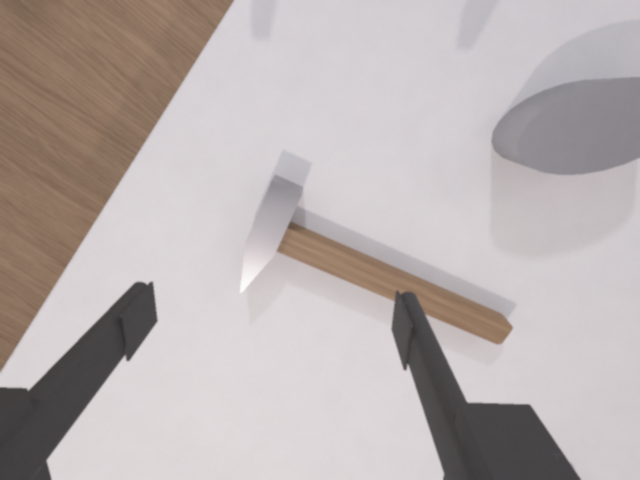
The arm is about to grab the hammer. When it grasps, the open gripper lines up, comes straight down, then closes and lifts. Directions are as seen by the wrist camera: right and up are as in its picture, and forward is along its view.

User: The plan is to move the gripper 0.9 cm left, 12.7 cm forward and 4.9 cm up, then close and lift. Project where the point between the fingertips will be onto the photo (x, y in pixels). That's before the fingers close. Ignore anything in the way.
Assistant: (282, 213)

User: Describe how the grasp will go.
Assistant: It's held firmly, and lifts cleanly.
